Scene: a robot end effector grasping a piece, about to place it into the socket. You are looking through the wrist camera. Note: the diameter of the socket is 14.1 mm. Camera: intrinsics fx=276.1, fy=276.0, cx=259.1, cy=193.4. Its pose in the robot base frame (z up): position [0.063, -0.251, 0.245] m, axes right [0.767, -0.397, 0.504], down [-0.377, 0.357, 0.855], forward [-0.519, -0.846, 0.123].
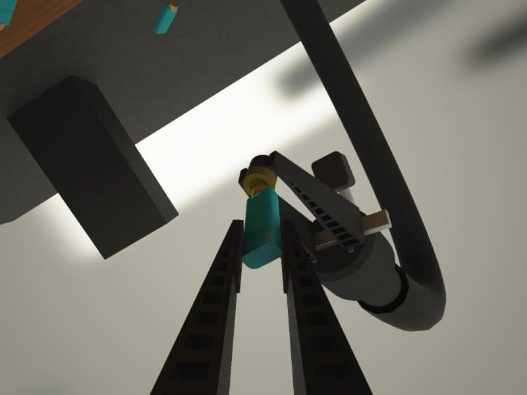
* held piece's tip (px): [262, 193]
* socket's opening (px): [258, 186]
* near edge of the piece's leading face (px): [264, 184]
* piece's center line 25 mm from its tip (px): [262, 217]
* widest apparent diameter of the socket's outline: 21 px
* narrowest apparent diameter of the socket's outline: 16 px
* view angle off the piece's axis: 33°
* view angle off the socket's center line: 41°
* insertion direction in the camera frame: [0.18, -0.65, 0.74]
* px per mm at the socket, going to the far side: 1.1
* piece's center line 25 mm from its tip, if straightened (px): [254, 221]
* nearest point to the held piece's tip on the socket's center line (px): [256, 195]
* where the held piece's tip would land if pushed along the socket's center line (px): [264, 184]
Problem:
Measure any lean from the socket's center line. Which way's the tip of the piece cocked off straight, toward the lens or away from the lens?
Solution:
Away
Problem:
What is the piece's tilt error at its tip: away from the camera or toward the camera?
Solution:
The tip is off by 10° away from the camera.
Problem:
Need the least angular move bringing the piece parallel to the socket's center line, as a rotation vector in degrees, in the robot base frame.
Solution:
[0, -5, 12]
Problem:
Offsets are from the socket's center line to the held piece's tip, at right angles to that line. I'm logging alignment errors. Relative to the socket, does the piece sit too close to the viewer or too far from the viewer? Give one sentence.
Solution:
It sits too close to the viewer.
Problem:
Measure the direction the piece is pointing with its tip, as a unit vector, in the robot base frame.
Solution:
[-0.22, -0.91, -0.36]
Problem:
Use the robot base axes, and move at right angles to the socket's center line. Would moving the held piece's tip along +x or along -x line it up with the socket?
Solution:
-x
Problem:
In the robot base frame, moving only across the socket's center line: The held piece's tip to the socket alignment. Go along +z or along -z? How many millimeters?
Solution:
0.7 mm -z
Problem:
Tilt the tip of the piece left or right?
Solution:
Right
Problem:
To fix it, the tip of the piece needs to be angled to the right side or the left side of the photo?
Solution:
It needs to be angled to the right side.
